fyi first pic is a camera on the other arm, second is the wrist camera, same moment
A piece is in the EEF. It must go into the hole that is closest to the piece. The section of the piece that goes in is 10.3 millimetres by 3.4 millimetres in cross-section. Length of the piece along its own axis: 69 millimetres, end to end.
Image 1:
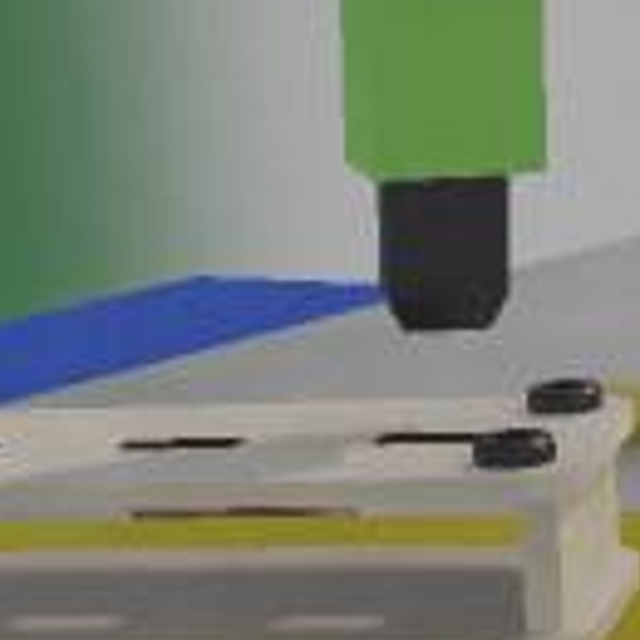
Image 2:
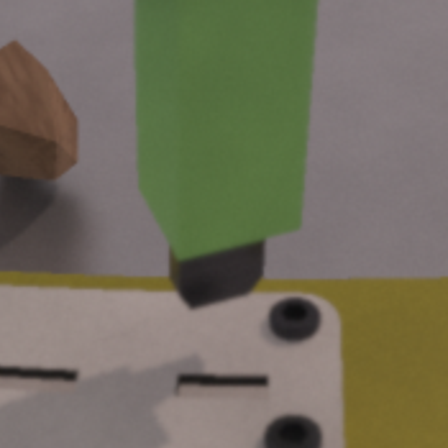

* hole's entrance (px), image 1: [439, 438]
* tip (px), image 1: [445, 328]
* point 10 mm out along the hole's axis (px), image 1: [430, 315]
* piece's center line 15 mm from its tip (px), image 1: [442, 144]
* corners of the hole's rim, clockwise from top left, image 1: [369, 444], [382, 434], [508, 431], [498, 441]
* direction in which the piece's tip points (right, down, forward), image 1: [0.03, 0.95, 0.32]
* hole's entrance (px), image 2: [222, 386]
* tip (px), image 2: [216, 295]
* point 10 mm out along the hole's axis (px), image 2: [218, 325]
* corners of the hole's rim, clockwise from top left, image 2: [177, 373], [269, 375], [268, 398], [174, 397]
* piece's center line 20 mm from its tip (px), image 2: [218, 159]
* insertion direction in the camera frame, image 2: [0.00, 0.90, 0.44]
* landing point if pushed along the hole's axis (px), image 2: [219, 341]
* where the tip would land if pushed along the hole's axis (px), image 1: [452, 419]
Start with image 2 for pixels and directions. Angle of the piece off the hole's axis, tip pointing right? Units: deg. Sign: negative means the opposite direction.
-3
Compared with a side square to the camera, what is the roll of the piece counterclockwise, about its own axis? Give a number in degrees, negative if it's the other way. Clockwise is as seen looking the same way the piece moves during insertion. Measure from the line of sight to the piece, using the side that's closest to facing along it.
23
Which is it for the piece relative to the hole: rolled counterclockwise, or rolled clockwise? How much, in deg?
26 degrees counterclockwise
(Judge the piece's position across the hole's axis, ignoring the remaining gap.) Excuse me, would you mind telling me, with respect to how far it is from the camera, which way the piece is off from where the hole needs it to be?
Too far from the camera
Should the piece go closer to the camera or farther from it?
Closer
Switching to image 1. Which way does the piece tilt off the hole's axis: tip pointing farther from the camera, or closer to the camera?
farther
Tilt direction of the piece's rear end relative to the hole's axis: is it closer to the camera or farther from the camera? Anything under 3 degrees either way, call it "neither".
neither
